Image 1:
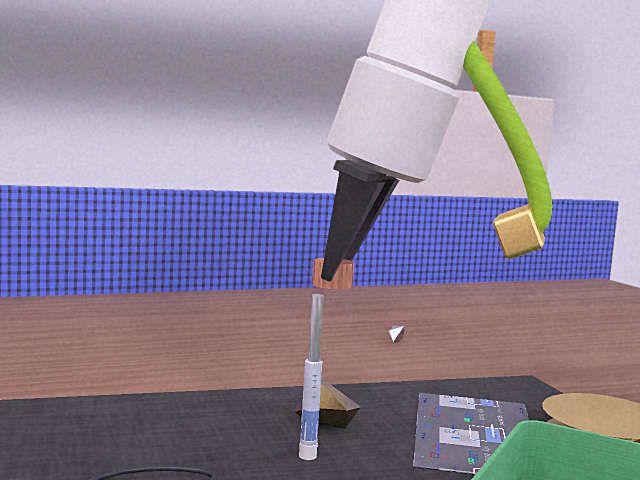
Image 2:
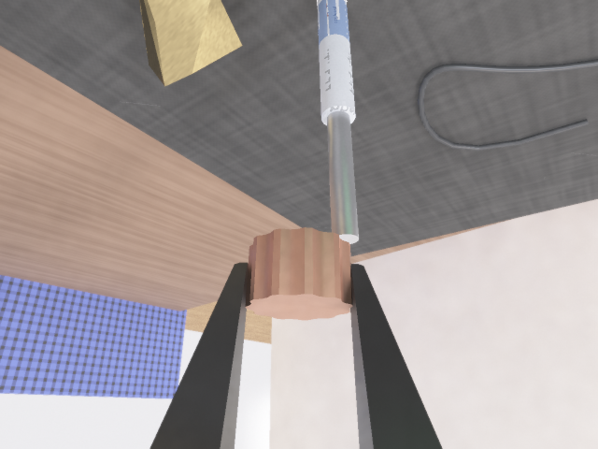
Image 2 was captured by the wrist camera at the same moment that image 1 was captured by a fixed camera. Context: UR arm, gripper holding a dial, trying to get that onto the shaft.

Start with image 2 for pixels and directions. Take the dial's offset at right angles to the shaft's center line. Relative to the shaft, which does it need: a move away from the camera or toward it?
away

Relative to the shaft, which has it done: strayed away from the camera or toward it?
toward

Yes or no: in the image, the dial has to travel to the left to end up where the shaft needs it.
No

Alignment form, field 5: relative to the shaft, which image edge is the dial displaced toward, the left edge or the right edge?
Left edge
